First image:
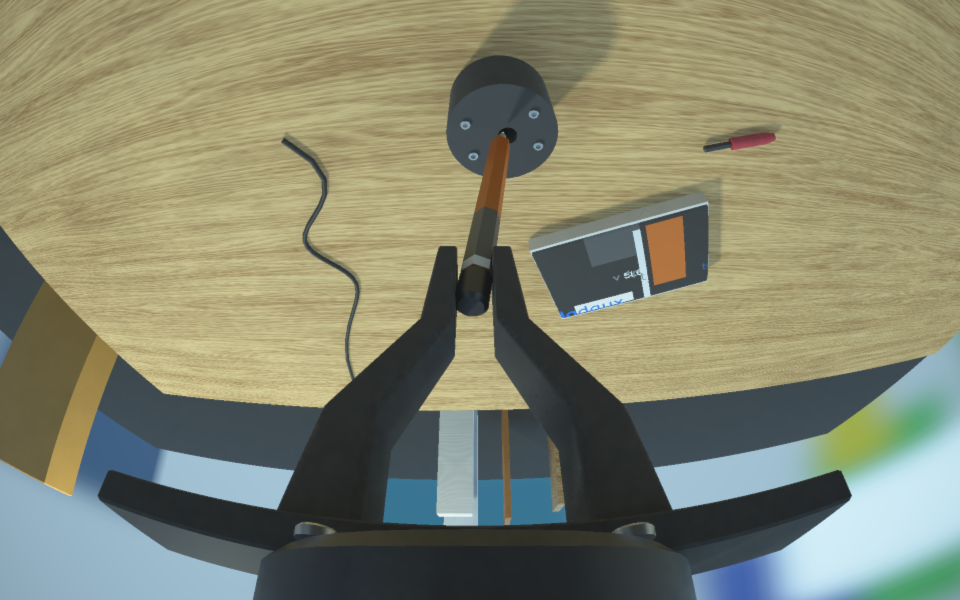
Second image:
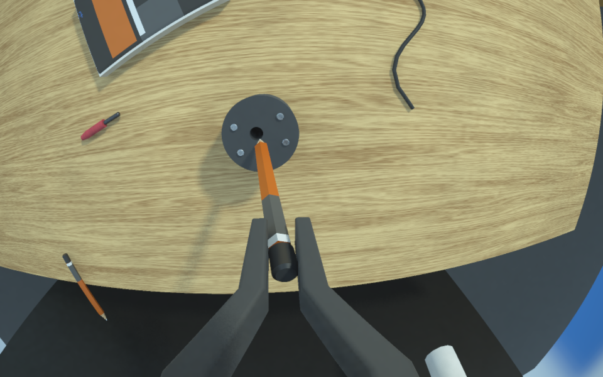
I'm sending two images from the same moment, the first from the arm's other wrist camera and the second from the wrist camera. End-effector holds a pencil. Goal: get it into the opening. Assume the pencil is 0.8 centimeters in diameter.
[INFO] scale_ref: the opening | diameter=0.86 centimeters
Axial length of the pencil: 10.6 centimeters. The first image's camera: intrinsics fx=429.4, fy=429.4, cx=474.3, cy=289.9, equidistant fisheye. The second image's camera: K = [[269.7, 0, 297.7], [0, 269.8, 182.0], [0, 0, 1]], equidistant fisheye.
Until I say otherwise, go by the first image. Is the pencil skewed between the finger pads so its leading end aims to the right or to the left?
right
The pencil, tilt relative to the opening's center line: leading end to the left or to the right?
right
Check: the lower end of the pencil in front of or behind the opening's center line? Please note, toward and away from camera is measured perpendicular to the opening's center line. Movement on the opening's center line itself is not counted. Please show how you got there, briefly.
Leading end at [502, 132], opening at [507, 135]
Gap along the axis ≈ 3.0 mm
Pushed straight in, it lands at [502, 129]
Its miss has a component of 7.0 px toward the viewer
Scale that way ≈ 1.95 px/mm
Offset = 7.0 / 1.95 = 3.6 mm
Answer: in front
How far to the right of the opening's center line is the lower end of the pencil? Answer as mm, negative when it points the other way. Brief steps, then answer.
Leading end at [502, 132], opening at [507, 135]
Gap along the axis ≈ 3.0 mm
Pushed straight in, it lands at [502, 129]
Its miss has a component of 4.4 px to the left
Scale that way ≈ 2.31 px/mm
Offset = 4.4 / 2.31 = 1.9 mm
Answer: -1.9
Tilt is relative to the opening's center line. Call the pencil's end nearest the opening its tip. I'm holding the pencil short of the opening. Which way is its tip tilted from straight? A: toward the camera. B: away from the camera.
B
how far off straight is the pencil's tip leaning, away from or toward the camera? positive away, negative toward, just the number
+10°
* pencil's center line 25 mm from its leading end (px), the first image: [498, 156]
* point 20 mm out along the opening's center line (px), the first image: [510, 161]
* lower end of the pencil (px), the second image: [260, 139]
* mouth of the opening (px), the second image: [256, 133]
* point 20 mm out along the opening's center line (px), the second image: [253, 140]
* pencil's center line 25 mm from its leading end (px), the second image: [262, 156]
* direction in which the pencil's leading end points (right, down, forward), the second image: [-0.19, -0.49, 0.85]
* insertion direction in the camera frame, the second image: [-0.07, -0.35, 0.93]
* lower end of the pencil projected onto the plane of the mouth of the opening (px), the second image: [260, 138]
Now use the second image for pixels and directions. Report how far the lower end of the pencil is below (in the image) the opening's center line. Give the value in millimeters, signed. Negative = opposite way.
3.3
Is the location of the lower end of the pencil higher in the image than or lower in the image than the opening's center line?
lower
